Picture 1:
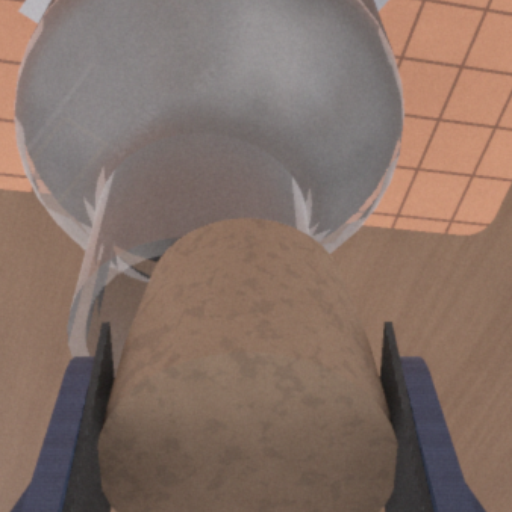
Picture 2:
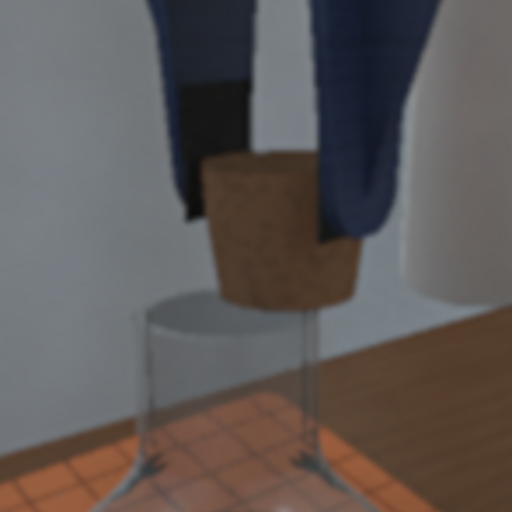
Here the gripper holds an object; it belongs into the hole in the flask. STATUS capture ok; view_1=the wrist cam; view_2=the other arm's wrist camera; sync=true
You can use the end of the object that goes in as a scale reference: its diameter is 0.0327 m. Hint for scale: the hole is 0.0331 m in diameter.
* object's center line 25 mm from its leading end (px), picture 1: [247, 445]
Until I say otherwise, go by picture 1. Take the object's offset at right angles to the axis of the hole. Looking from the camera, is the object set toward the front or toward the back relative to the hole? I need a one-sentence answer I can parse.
It is set toward the front.
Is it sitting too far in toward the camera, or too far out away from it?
Too far in toward the camera
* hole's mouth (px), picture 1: [193, 339]
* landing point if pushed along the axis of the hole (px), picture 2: [287, 306]
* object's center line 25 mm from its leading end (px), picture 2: [285, 175]
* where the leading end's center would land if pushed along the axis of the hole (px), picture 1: [246, 284]
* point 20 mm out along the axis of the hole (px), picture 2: [223, 217]
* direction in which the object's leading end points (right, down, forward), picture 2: [0.02, 0.98, 0.18]
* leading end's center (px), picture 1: [246, 299]
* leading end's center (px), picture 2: [287, 292]
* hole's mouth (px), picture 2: [225, 311]
